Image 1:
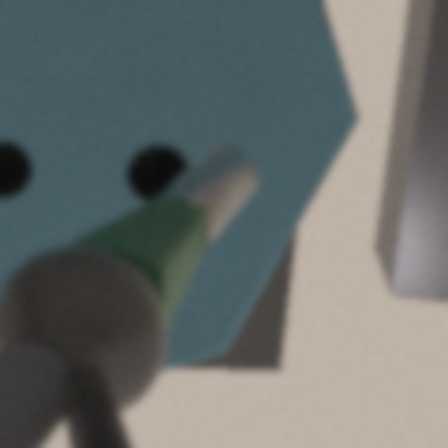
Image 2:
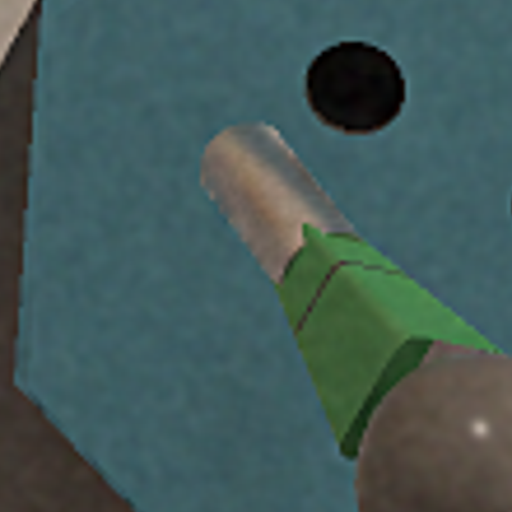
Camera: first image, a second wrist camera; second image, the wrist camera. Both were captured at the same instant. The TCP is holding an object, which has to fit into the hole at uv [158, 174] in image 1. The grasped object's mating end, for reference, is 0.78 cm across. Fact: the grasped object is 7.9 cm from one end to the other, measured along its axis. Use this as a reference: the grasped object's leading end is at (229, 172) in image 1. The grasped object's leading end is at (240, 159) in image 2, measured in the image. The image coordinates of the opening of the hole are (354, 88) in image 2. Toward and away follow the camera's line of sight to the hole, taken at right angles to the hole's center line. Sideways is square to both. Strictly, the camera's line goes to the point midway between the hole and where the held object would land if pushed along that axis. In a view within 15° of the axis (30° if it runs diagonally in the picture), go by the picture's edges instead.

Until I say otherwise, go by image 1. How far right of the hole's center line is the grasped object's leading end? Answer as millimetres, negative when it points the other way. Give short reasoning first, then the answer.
Leading end at (229, 172), hole at (158, 174)
Gap along the axis ≈ 13.4 mm
Pushed straight in, it lands at (205, 139)
Its miss has a component of 44.9 px right
Scale that way ≈ 7.15 px/mm
Offset = 44.9 / 7.15 = 6.3 mm
Answer: 6.3

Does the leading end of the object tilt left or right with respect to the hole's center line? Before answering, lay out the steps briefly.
Leading end at (229, 172)
50 mm back along its center line: (45, 367)
If it were straight, that would be at (376, 372)
The difference has a component of 304.9 px left
At about 10.99 px/mm, that's 304.9 / 10.99 = 27.7 mm
Its rear end leans asin(27.7 / 50) = 34° that way, so its leading end points right
Answer: Right

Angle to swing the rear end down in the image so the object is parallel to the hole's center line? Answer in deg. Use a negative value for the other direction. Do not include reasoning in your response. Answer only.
-5

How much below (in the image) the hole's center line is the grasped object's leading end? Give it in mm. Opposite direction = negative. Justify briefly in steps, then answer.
Leading end at (229, 172), hole at (158, 174)
Gap along the axis ≈ 13.4 mm
Pushed straight in, it lands at (205, 139)
Its miss has a component of 35.4 px up in the image
Scale that way ≈ 6.74 px/mm
Offset = 35.4 / 6.74 = 5.3 mm
Answer: -5.3
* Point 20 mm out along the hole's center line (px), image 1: (189, 230)
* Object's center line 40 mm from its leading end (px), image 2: (457, 447)
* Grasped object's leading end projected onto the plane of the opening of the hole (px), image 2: (266, 101)

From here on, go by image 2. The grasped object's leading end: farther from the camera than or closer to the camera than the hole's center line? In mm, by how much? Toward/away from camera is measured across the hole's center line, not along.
Farther, 4.3 mm

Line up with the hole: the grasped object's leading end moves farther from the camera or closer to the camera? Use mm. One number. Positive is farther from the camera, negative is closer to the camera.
-4.3
